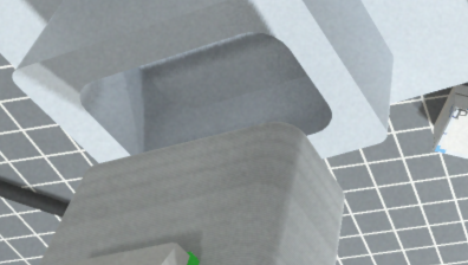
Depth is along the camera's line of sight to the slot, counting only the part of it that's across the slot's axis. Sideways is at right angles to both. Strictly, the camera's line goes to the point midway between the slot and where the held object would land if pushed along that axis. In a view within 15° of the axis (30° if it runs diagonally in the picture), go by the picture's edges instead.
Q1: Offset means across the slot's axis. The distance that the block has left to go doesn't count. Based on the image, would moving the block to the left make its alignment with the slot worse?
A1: No
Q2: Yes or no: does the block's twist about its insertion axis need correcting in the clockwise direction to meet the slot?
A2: No
